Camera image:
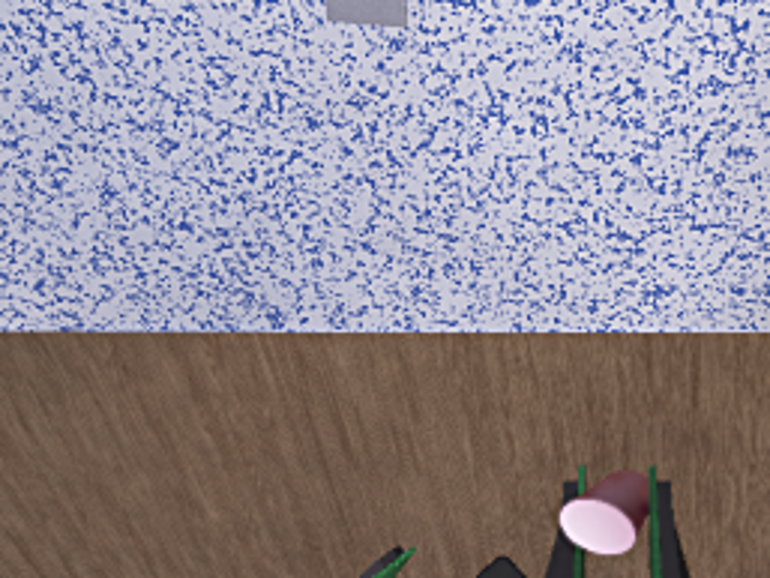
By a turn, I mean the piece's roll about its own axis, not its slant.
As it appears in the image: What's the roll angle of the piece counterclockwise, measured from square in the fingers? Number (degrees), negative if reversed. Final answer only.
-22

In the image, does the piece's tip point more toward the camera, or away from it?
away

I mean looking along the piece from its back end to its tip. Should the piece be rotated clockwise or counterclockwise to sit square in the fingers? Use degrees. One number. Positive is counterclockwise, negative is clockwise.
22

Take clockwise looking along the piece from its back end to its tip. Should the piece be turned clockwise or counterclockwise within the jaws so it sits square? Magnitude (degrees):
counterclockwise, 22°
